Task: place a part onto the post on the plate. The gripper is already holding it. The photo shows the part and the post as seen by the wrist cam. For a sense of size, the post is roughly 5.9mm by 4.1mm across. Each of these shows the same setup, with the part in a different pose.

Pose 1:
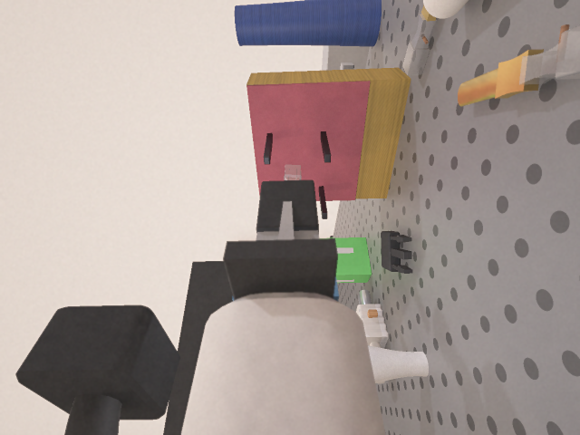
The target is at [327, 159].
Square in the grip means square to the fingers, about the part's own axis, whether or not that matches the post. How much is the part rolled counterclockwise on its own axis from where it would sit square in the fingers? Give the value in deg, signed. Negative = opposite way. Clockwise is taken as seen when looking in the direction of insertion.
-4

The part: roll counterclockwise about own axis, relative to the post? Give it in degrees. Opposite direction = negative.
-4
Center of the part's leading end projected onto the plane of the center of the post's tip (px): [292, 162]

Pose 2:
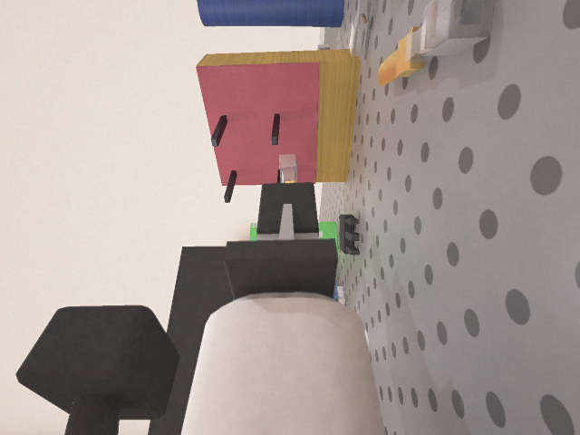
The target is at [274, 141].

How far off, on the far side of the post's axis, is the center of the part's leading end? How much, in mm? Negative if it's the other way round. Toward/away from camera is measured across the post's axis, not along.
2

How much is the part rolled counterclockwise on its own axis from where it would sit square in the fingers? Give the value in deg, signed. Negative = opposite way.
0

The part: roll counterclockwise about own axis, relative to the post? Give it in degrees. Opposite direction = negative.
0
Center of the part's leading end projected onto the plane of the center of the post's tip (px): [288, 145]

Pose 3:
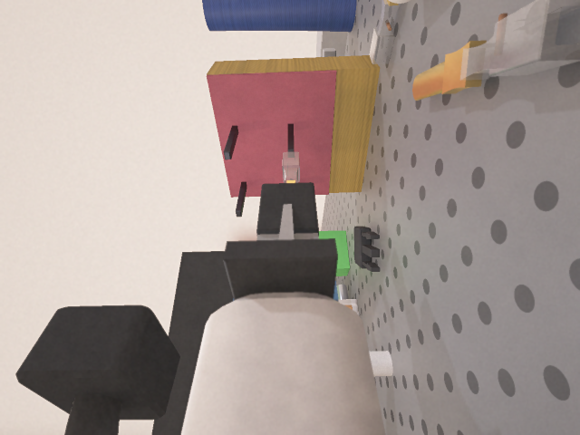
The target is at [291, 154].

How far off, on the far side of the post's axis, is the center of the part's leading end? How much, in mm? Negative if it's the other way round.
0

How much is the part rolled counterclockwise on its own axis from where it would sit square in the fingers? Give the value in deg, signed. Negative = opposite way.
0

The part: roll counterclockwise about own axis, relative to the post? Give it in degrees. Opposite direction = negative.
0
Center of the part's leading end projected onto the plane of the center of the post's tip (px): [291, 154]

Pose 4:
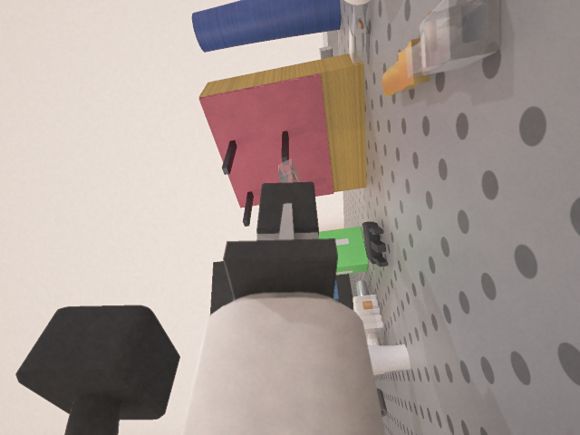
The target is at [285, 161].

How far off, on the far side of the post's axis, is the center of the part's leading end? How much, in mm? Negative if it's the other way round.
0

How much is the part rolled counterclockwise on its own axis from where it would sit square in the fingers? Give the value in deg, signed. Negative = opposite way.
26

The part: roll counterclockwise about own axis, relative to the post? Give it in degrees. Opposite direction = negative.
17
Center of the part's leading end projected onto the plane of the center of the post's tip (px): [289, 160]

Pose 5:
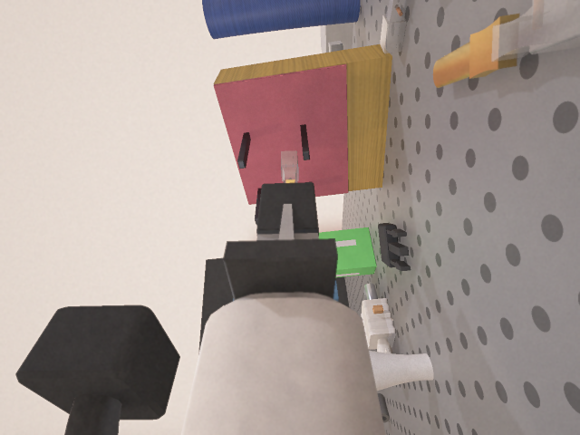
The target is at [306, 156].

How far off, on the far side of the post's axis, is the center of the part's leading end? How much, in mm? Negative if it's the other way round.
1

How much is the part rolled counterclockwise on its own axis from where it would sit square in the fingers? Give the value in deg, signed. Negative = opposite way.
0

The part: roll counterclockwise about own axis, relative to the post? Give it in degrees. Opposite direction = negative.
-6
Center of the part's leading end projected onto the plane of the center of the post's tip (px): [289, 158]

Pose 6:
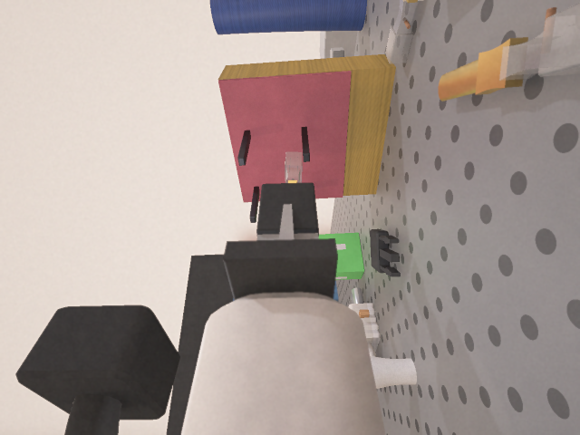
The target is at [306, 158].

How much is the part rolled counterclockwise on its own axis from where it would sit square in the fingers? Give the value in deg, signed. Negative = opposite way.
-2

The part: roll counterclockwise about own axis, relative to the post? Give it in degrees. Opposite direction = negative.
-4
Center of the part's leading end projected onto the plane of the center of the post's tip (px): [294, 158]

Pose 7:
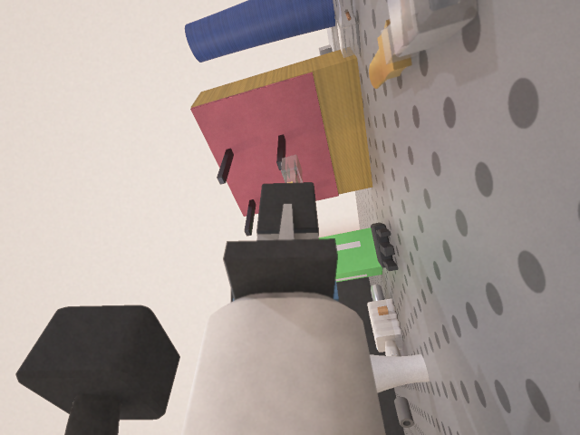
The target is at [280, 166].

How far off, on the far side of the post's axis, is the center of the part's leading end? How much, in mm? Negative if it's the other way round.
-2

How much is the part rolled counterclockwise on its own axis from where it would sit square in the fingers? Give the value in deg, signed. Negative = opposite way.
16

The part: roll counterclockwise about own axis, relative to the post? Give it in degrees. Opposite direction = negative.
2
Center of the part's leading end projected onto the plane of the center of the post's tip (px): [292, 163]

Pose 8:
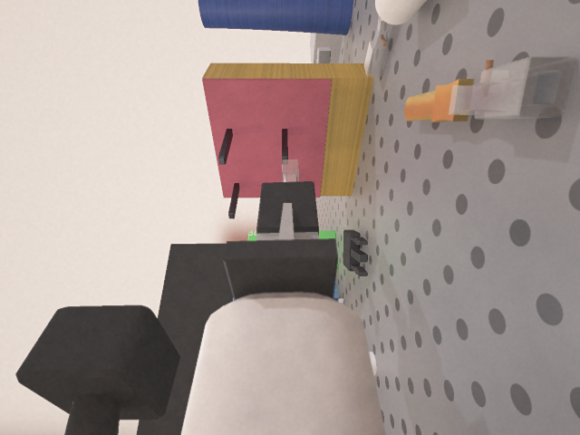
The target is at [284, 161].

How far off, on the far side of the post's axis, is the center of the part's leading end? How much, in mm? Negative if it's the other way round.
0

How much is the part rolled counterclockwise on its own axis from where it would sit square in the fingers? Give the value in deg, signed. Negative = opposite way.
0

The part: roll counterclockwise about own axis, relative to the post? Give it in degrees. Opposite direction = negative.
2
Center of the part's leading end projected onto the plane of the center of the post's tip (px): [290, 160]
